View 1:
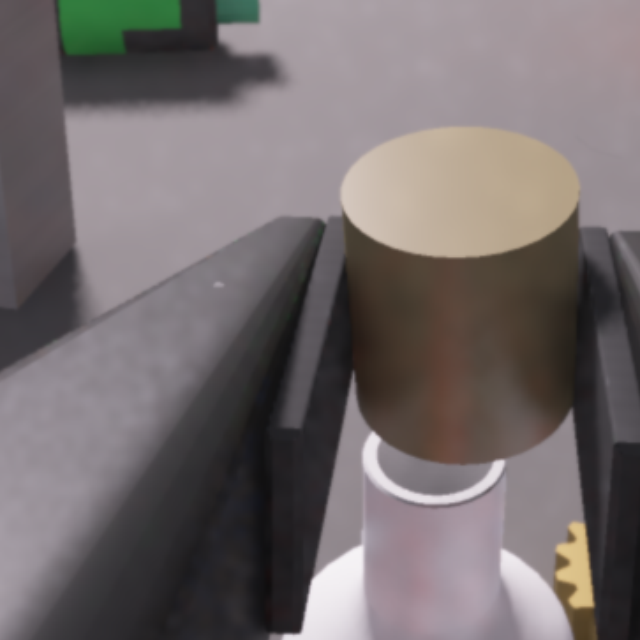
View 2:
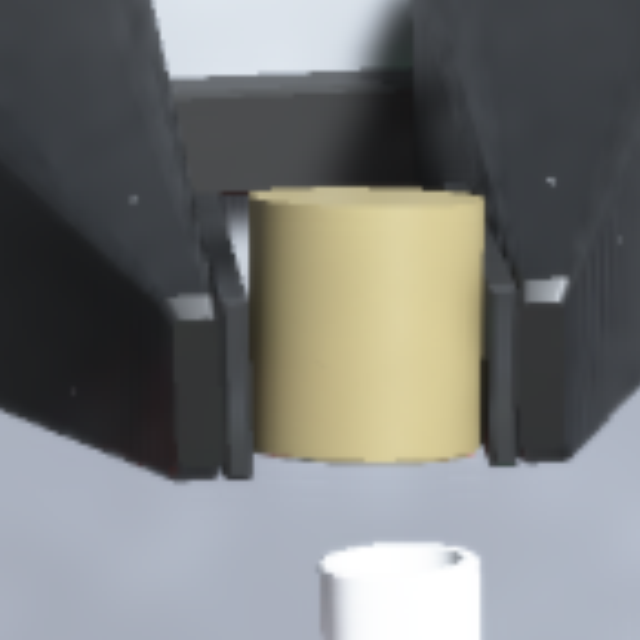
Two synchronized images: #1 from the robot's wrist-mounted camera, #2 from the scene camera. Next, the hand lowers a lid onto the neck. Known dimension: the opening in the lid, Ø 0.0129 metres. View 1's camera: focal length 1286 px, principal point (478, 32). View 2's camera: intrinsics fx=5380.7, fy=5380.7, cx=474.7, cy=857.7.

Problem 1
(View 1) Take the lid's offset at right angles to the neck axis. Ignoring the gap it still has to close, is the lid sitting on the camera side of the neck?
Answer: Yes
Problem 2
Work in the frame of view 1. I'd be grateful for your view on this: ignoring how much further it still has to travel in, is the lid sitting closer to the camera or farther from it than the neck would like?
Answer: closer
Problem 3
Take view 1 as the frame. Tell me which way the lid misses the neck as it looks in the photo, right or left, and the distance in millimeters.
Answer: Right, 2 millimeters
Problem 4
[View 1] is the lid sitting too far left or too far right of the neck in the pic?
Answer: too far right
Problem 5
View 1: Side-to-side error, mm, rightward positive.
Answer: 2 mm
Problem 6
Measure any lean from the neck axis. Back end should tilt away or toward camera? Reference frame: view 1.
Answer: away
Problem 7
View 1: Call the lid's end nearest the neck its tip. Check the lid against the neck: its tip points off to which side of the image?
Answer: Right
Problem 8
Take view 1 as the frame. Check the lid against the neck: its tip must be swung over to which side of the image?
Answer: Left
